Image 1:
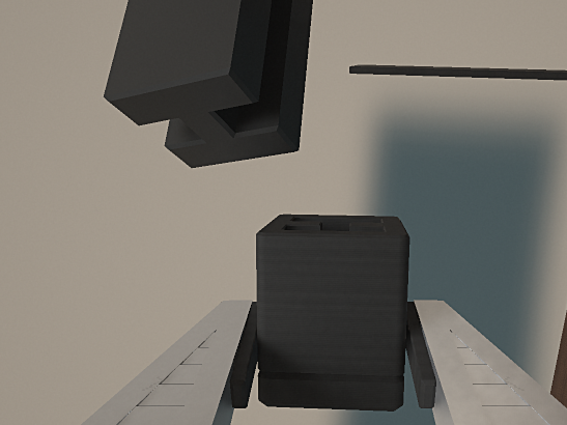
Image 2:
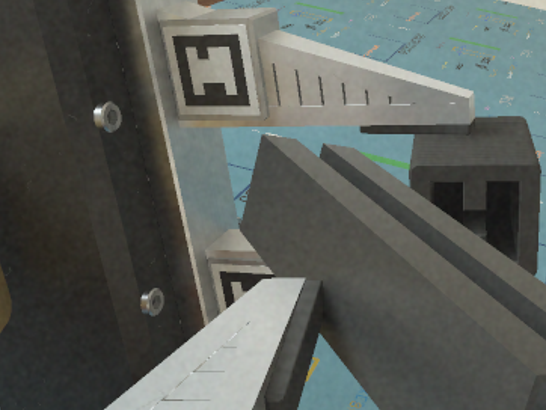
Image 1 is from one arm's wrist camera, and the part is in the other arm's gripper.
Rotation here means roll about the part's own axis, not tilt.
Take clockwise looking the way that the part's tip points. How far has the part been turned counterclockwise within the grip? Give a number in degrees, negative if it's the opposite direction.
-20
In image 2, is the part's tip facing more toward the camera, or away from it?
Away
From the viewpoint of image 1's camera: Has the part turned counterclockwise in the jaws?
Yes
